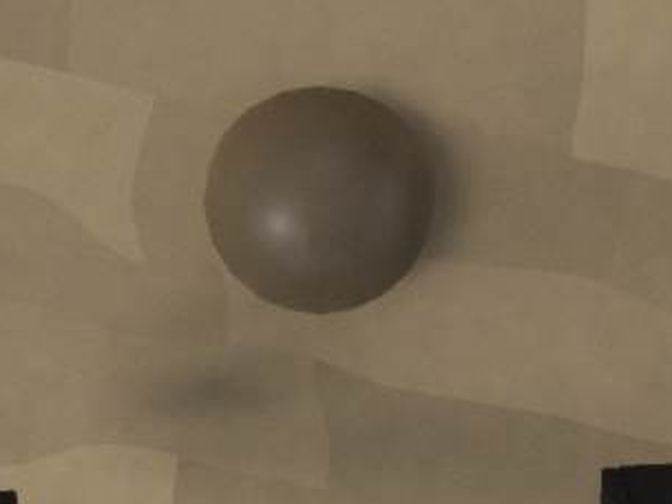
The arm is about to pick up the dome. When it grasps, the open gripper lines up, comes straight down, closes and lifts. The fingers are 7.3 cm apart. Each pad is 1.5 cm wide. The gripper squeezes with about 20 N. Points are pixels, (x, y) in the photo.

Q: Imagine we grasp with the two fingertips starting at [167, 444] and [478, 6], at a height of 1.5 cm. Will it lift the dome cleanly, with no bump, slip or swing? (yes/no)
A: no
